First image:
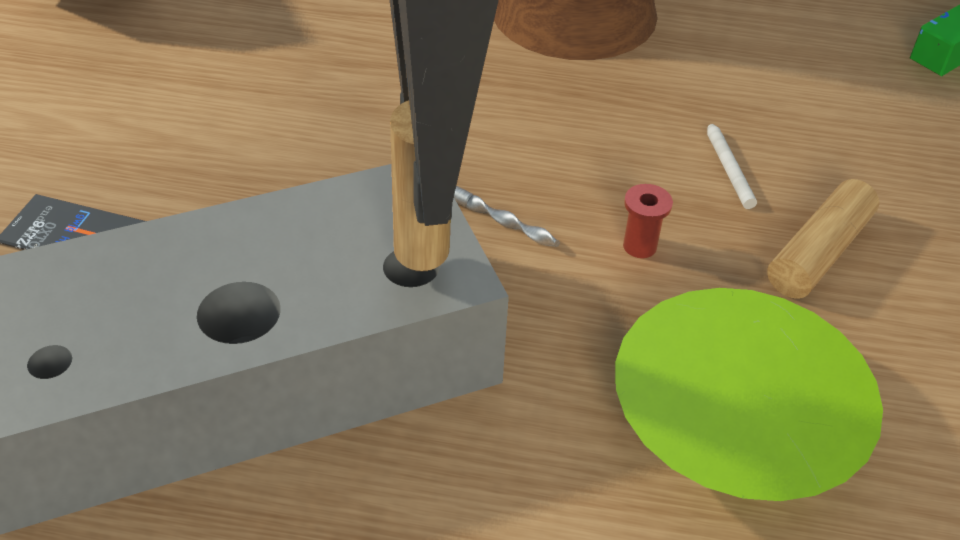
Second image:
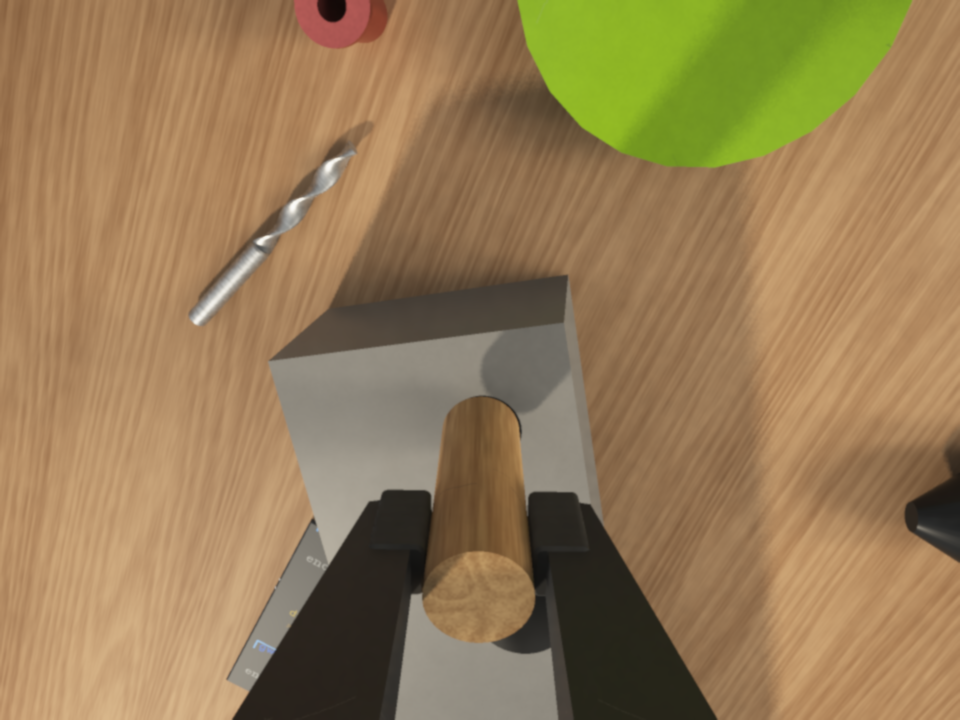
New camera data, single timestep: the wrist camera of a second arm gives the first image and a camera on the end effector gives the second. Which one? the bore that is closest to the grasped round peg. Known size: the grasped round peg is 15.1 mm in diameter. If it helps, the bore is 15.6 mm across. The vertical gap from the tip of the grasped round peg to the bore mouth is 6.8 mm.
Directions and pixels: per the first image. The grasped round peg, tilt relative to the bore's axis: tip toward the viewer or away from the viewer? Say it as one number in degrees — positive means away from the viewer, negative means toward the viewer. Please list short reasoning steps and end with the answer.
Tip at [421, 248]
10 mm back along its center line: [421, 225]
If it were straight, that would be at [421, 221]
The difference has a component of 3.4 px toward the viewer
At about 2.64 px/mm, that's 3.4 / 2.64 = 1.3 mm
Its back end leans asin(1.3 / 10) = 7° that way, so its tip points away from the viewer
=> 7
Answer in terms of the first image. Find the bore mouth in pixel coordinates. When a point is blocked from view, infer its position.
[411, 266]
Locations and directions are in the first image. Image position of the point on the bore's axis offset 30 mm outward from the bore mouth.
[409, 185]
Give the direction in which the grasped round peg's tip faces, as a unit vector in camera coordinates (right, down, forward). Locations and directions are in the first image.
[-0.05, 0.59, 0.81]
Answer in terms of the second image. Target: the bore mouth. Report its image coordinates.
[484, 429]
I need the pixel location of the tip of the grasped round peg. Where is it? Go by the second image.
[480, 431]
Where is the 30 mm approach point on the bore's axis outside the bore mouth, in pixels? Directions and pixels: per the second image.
[461, 508]
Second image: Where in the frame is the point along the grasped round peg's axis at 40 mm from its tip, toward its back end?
[479, 556]
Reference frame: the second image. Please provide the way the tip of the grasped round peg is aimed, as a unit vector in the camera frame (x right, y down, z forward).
[0.00, -0.37, 0.93]
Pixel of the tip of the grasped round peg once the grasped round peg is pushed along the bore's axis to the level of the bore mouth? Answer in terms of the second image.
[485, 416]
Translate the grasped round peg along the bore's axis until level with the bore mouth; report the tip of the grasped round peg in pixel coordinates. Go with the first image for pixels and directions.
[422, 265]
